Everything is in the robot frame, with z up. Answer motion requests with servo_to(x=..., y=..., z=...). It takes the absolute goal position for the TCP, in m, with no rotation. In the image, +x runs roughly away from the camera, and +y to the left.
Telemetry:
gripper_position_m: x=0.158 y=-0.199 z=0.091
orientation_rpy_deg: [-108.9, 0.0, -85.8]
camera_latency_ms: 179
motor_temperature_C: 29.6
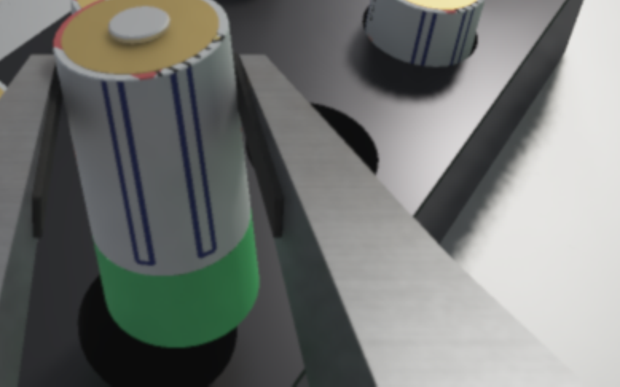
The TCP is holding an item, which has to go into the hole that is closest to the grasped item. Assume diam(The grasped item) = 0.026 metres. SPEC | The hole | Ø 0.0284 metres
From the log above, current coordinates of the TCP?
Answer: x=0.158 y=-0.199 z=0.091
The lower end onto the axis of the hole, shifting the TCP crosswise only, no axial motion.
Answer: servo_to(x=0.159, y=-0.195, z=0.091)
